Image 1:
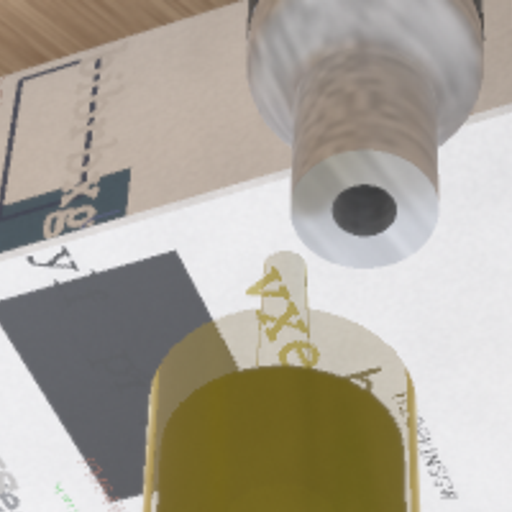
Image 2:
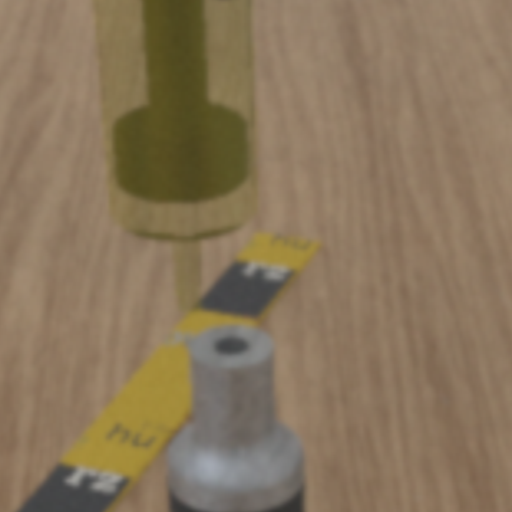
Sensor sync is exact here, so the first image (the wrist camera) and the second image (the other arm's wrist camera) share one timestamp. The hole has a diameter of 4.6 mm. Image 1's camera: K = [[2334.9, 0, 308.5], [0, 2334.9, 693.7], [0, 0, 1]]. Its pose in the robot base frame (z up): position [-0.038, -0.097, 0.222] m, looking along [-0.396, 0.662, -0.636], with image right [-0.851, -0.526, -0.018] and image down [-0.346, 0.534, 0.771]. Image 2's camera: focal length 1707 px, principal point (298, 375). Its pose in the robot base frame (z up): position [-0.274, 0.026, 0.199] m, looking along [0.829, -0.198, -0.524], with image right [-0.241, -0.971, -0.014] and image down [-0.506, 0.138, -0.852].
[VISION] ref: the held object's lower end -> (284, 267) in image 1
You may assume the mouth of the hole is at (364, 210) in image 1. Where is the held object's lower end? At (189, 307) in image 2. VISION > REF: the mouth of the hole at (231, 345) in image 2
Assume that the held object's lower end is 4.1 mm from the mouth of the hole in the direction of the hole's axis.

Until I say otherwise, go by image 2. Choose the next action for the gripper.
Shift the held object 5.0 mm right and 3.0 mm to the near side. Then push it straight in.

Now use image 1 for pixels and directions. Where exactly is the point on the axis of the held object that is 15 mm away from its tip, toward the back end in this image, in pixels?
(282, 418)

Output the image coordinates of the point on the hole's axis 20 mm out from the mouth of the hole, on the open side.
(363, 407)

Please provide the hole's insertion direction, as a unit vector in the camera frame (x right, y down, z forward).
[0.02, -0.77, 0.64]

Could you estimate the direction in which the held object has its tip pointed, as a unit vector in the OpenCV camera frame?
[0.00, -0.78, 0.63]

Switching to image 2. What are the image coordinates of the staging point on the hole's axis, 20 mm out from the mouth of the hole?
(225, 200)

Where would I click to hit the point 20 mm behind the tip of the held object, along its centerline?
(181, 161)

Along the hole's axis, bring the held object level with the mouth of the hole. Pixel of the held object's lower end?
(190, 335)

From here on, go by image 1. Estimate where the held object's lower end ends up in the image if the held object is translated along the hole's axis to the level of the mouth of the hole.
(286, 229)
